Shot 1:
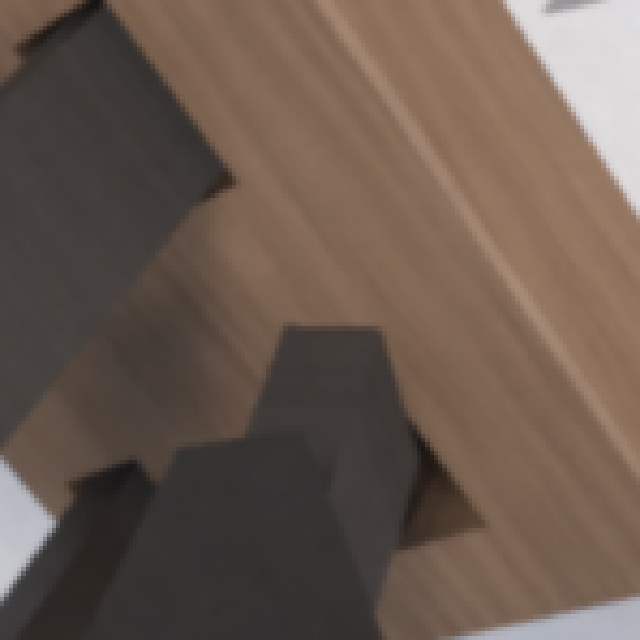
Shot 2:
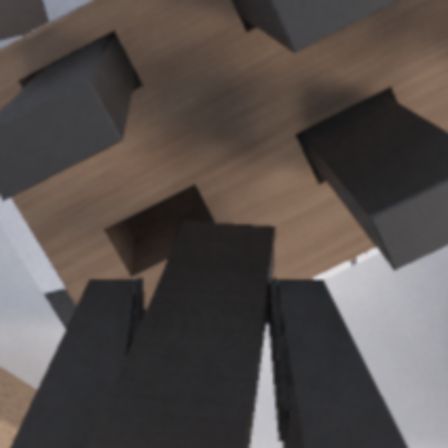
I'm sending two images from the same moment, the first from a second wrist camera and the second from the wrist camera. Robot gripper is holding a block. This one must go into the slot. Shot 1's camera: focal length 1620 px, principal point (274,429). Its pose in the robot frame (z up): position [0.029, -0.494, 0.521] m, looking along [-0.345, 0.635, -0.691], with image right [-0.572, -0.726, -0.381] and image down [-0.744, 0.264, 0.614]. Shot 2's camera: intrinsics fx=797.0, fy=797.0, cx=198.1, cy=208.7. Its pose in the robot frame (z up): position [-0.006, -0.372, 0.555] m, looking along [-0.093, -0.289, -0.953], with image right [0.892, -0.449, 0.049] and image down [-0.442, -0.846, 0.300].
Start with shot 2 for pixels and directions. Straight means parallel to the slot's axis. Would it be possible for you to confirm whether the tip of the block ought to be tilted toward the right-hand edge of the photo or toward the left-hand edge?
It ought to be tilted toward the left-hand edge.
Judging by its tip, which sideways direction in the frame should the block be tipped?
Left
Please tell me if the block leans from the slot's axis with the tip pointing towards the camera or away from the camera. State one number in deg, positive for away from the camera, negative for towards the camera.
-3
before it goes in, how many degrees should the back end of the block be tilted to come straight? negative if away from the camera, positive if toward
+3°
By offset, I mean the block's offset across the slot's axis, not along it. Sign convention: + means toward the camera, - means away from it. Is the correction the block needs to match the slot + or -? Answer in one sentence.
The correction is +.
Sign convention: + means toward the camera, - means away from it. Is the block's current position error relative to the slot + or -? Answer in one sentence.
The error is -.
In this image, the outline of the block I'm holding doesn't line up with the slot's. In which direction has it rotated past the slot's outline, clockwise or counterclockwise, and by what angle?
Clockwise, 27°.
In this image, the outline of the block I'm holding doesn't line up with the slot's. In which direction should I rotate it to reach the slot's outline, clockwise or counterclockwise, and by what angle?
Counterclockwise, 27°.
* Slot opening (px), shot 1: (385,464)
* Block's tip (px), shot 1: (355,392)
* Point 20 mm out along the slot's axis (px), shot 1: (298,627)
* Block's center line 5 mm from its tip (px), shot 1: (339,440)
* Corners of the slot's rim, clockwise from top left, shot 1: (282,401), (373,367), (489,526), (396,552)
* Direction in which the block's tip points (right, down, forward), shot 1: [0.27, -0.76, 0.59]
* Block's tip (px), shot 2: (229,243)
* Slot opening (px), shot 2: (162,231)
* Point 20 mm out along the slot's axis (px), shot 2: (163,274)
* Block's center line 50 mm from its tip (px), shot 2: (180,424)
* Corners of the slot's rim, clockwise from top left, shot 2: (103,229), (195,183), (221,233), (131,277)
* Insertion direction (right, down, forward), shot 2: [-0.05, -0.30, 0.95]
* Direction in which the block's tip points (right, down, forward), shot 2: [0.14, -0.37, 0.92]
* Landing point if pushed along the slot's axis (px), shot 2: (227,234)
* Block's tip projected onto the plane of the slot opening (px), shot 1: (374,357)
